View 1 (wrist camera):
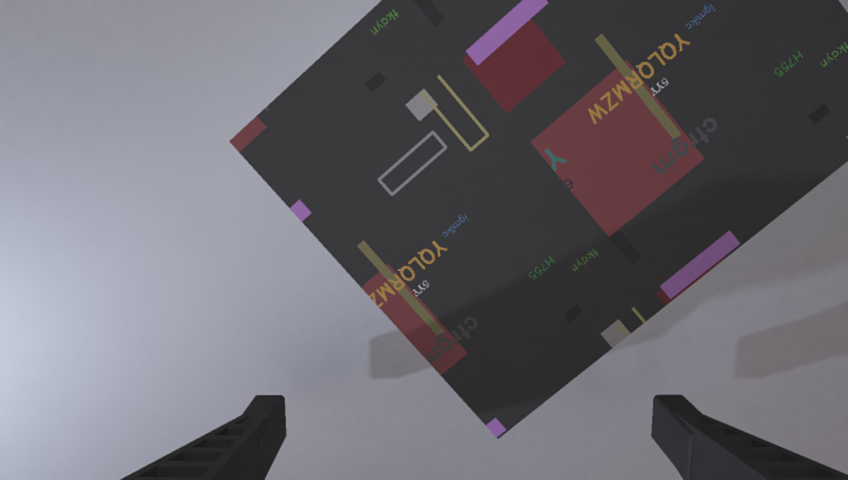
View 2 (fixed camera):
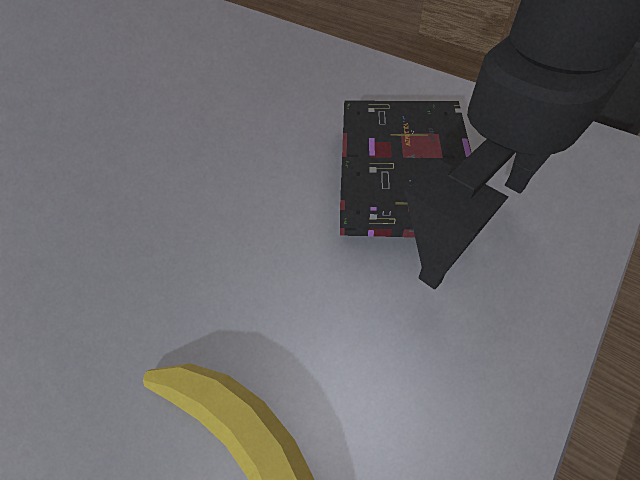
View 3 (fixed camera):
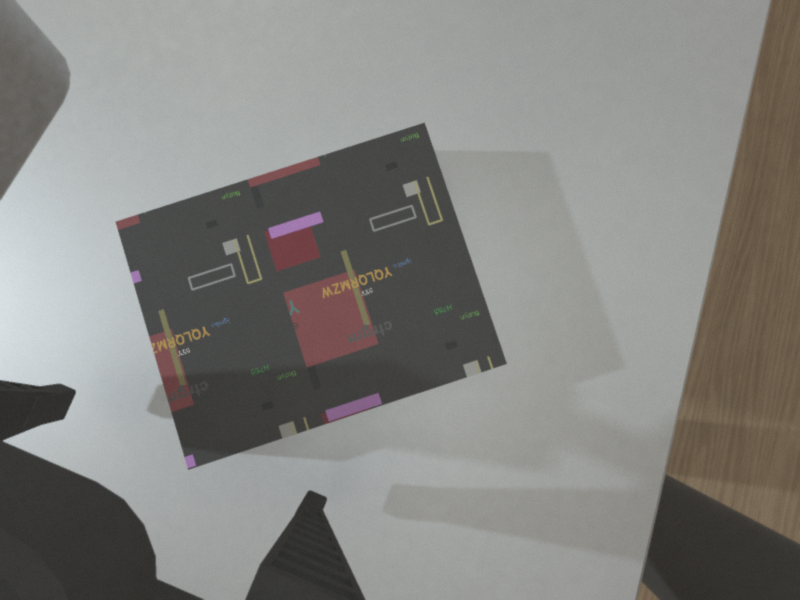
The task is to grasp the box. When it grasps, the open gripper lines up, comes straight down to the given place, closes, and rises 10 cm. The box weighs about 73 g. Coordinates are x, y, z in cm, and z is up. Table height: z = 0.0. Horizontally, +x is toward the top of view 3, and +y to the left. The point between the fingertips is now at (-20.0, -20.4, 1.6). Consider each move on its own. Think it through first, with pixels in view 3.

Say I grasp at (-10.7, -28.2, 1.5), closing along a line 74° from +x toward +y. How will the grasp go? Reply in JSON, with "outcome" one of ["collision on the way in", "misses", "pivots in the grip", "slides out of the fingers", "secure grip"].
Open fingertips: (281, 172) and (515, 238)
Their height above the table: 1.5 cm
Way in: a finger hits the box at (263, 174).
Answer: {"outcome": "collision on the way in"}

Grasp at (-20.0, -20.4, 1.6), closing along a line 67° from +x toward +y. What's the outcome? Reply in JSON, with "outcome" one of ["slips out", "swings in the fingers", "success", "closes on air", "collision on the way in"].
Open fingertips: (71, 405) and (302, 504)
Their height above the table: 1.6 cm
Way in: clear.
The fingers overlap it by 1.1 cm from their tips.
They meet a corner or a slope.
That's too steep for friction to hold.
Answer: {"outcome": "slips out"}
